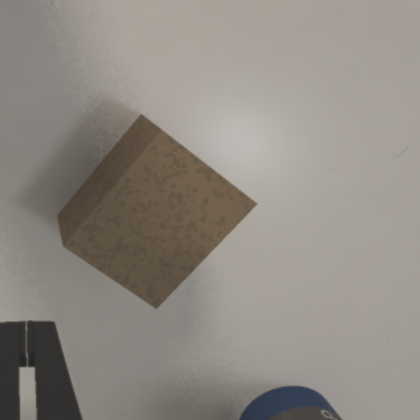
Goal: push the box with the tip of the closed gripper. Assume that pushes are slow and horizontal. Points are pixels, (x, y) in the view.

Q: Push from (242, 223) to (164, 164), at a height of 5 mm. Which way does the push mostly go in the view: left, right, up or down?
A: left

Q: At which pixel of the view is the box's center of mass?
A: (148, 210)

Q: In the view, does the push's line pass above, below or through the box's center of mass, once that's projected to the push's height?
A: Above it

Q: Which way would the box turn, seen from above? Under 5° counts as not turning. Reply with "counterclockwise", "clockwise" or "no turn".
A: counterclockwise
